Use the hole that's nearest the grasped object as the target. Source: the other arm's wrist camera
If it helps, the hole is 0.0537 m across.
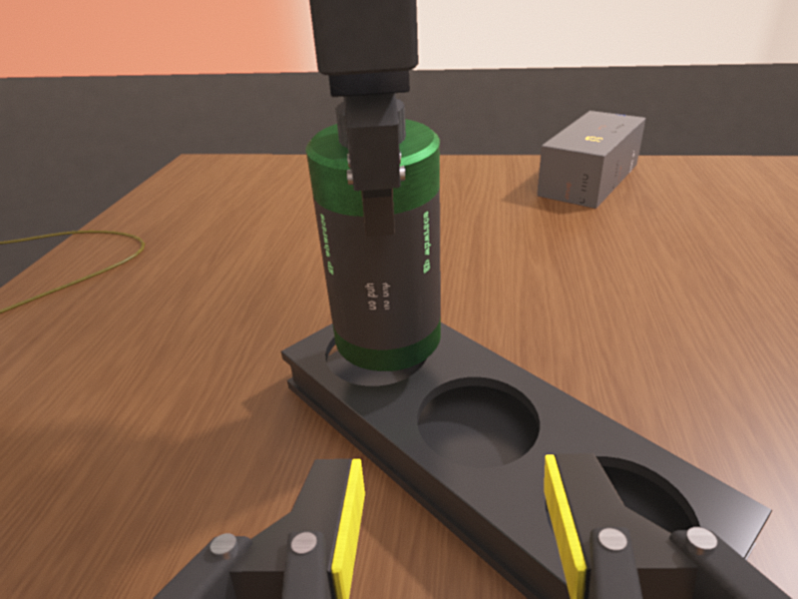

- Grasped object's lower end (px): (388,337)
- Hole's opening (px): (377,349)
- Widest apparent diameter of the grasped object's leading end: 97 px
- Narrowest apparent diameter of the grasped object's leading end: 63 px
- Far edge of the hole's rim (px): (375,319)
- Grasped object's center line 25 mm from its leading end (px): (384,295)
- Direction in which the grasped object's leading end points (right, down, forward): [0.04, 0.81, 0.58]
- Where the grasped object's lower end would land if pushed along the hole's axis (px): (390,363)
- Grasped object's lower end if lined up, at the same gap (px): (374,323)

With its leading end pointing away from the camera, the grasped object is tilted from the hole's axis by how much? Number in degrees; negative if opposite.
3

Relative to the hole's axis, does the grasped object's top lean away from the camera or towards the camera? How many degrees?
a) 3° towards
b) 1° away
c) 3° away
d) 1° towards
a

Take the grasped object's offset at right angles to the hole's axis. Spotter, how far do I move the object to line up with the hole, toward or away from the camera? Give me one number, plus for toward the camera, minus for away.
-12 mm

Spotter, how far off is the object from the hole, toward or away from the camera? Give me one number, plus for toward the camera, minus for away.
+12 mm
